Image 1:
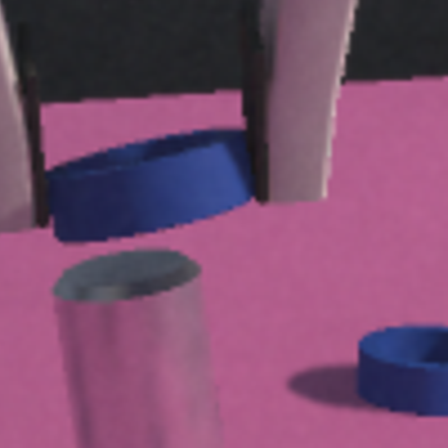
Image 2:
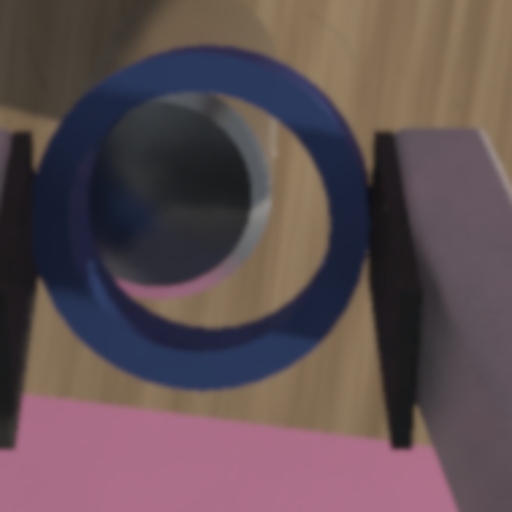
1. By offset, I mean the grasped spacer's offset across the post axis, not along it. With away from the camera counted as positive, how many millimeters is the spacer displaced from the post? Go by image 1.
1.3 mm

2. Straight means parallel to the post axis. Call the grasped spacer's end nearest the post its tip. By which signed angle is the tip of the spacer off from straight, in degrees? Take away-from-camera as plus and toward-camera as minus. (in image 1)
-7°

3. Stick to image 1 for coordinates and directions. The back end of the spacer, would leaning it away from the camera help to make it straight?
No

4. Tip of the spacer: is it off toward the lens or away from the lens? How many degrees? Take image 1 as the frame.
Toward the lens, 7°

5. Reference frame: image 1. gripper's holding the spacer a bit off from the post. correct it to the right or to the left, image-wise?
to the left

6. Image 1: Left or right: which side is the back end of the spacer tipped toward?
Left

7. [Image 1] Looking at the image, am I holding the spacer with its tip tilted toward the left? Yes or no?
No

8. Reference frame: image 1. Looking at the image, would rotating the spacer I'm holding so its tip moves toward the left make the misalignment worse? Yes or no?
No
